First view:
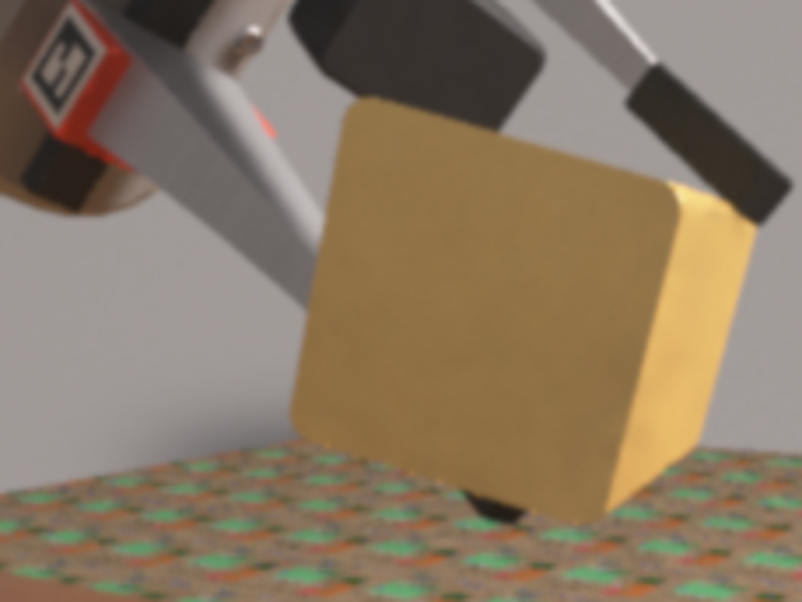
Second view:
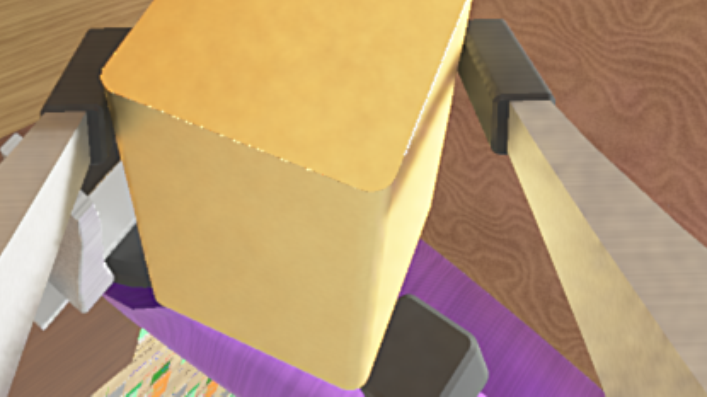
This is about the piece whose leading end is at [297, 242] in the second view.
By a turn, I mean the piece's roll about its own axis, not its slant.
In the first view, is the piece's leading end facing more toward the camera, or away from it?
Toward
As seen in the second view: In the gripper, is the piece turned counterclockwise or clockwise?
Clockwise
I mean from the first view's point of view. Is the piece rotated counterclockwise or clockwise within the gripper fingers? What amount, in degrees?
Counterclockwise, 25 degrees
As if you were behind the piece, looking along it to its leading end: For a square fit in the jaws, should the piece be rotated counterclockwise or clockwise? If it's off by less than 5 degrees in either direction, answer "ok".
Counterclockwise
